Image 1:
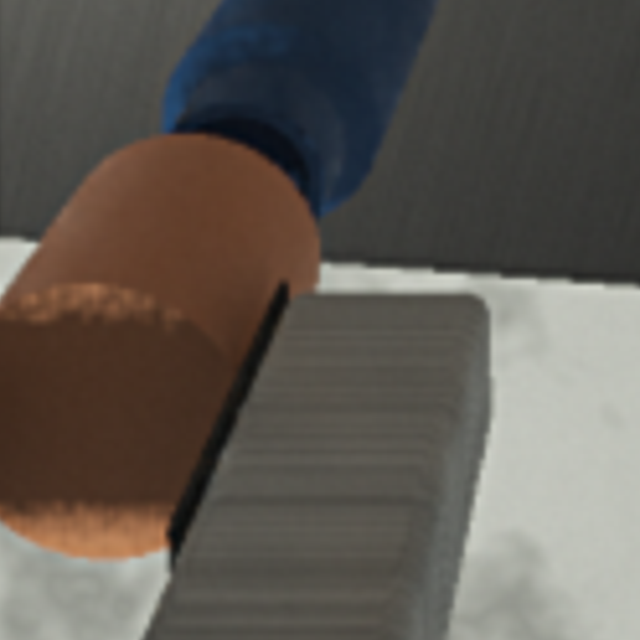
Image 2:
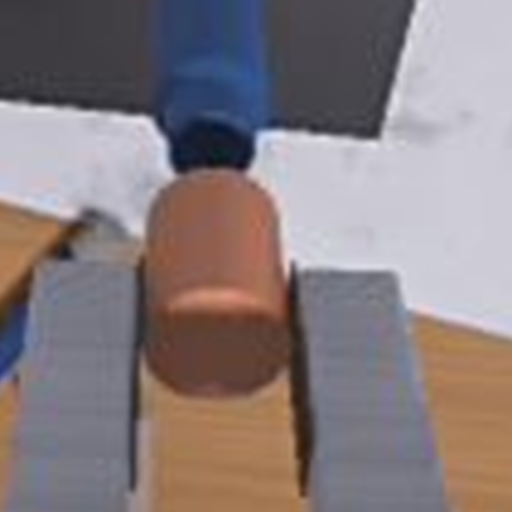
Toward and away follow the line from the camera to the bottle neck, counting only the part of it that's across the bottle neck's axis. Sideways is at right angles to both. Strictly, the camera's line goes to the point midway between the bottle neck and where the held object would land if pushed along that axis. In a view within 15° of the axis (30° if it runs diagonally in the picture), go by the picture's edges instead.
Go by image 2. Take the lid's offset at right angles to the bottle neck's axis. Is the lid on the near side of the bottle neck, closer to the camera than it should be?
No
